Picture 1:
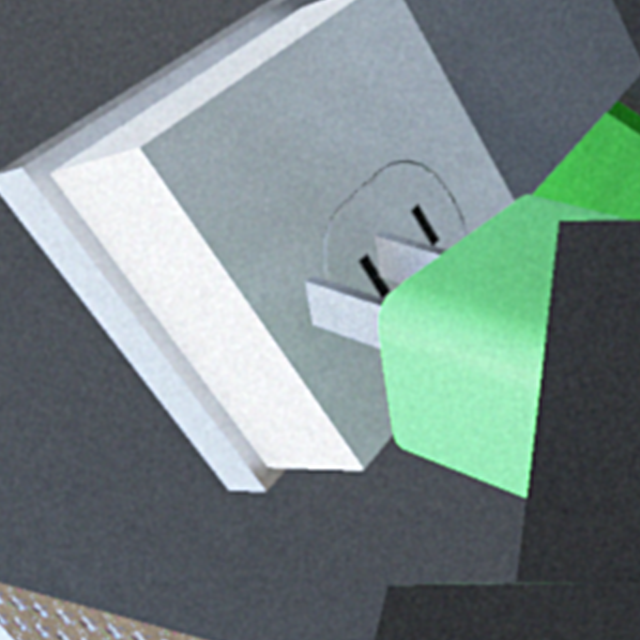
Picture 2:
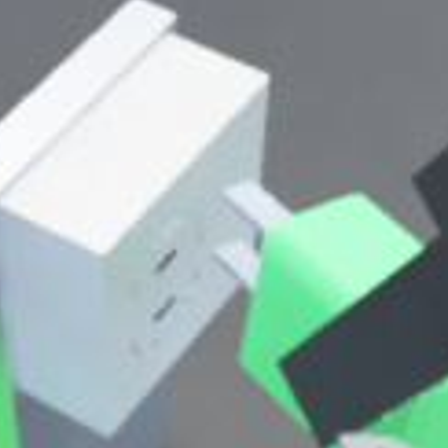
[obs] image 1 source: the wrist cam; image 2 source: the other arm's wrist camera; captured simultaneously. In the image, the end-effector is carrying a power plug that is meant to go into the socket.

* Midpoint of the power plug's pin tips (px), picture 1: (346, 275)
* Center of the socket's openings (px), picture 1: (400, 250)
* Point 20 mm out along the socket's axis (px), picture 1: (500, 235)
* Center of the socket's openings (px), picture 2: (165, 285)
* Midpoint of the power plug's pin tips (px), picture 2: (230, 218)
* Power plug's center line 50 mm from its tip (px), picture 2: (421, 394)
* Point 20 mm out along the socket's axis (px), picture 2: (258, 332)
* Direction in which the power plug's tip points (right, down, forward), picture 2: [-0.56, -0.65, 0.51]
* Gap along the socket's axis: 8.8 mm
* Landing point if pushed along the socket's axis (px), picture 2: (188, 198)
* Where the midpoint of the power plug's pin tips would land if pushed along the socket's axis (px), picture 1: (303, 281)
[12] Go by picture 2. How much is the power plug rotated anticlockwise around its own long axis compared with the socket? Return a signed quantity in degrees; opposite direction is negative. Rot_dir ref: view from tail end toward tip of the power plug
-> -10
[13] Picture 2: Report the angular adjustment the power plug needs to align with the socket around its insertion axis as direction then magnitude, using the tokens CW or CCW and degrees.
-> CCW 10
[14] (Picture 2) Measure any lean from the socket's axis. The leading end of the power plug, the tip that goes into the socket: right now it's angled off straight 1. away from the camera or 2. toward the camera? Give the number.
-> 1
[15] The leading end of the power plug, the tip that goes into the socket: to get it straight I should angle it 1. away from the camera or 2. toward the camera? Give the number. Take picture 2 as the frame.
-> 2
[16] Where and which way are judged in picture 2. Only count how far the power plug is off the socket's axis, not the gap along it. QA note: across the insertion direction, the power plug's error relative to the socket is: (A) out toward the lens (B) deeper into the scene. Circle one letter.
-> A
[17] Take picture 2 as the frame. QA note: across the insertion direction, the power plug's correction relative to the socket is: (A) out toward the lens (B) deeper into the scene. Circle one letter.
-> B
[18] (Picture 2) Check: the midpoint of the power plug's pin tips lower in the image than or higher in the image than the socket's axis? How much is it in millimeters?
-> Higher, 15.7 mm
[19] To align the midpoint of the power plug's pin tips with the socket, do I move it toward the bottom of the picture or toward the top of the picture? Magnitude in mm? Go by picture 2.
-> Down, 15.7 mm
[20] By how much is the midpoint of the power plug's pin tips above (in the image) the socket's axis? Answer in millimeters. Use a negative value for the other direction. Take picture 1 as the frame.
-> -2.4
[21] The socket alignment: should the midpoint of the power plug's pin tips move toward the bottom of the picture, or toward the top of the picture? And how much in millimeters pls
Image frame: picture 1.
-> Up, 2.4 mm
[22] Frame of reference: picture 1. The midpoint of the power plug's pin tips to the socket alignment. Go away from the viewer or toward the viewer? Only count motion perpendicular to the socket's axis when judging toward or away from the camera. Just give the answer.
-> Away
